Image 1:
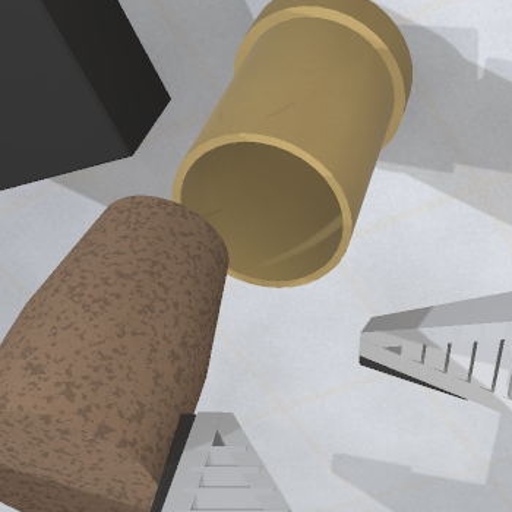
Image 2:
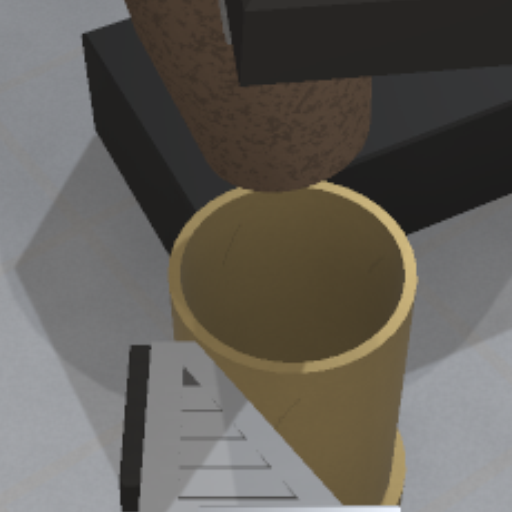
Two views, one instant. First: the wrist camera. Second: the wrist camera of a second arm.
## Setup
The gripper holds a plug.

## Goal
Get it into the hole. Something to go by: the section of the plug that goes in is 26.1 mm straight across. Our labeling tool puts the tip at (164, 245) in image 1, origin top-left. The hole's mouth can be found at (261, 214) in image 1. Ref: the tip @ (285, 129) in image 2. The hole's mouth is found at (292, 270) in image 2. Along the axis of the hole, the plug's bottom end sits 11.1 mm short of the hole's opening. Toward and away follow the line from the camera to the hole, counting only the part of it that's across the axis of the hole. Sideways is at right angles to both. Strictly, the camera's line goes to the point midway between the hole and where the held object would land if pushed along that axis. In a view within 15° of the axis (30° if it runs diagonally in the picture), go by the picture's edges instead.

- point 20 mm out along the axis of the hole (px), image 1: (227, 290)
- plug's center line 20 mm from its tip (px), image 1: (117, 344)
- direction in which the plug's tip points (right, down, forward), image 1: [0.15, -0.76, 0.63]
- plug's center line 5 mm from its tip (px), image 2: (277, 98)
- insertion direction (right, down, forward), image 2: [0.03, 0.62, 0.78]
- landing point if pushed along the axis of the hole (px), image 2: (284, 192)
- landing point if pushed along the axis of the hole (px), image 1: (187, 205)
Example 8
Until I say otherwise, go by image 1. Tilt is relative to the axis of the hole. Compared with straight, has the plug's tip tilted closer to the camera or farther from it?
Closer to the camera.
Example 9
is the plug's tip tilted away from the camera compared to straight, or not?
no
